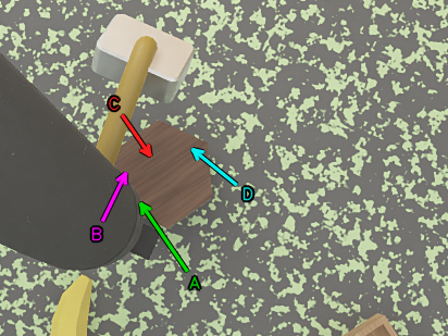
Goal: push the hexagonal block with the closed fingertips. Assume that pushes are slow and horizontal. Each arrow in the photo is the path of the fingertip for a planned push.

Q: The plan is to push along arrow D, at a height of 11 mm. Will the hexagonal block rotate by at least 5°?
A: Yes.
